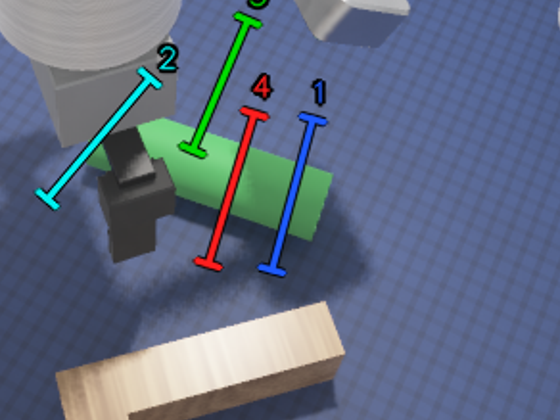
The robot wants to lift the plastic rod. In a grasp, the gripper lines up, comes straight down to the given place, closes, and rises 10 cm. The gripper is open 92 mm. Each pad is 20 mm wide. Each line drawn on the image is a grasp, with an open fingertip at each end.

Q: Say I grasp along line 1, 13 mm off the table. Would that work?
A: Yes.
